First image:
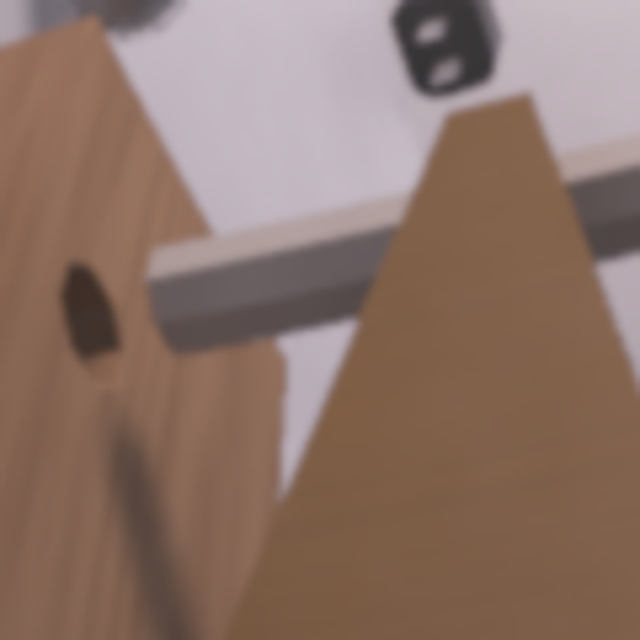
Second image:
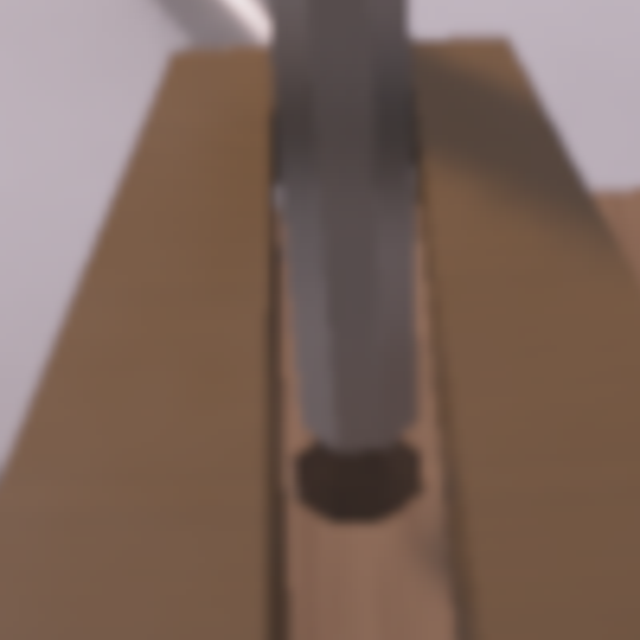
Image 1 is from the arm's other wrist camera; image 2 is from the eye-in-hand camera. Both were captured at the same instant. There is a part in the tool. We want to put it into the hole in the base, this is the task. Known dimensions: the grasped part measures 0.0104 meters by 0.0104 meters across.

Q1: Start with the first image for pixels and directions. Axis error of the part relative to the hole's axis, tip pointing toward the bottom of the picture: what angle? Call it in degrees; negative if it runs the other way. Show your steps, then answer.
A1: Tip at (169, 303)
30 mm back along its center line: (464, 237)
If it were straight, that would be at (462, 221)
The difference has a component of 15.9 px toward the bottom of the picture
At about 10.82 px/mm, that's 15.9 / 10.82 = 1.5 mm
Its rear end leans asin(1.5 / 30) = 3° that way, so its tip points toward the top of the picture
Answer: -3
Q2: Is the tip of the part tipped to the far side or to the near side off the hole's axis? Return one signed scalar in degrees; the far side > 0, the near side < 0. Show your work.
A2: If it were straight, the part would be seen about 69° from end-on
It's seen about 67° from end-on
Its rear end leans 69 - 67 = 2° to the near side, so its tip points to the far side
Answer: 2
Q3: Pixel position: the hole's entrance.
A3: (93, 324)
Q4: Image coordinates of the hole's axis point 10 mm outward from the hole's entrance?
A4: (184, 300)
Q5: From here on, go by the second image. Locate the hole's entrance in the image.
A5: (357, 473)
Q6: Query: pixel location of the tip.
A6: (359, 407)
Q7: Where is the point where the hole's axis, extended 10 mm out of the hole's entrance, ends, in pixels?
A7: (350, 400)
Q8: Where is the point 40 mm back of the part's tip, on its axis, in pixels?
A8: (341, 62)
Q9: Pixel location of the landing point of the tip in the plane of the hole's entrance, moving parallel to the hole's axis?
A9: (364, 465)
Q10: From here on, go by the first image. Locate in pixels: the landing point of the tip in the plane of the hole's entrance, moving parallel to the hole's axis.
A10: (97, 322)
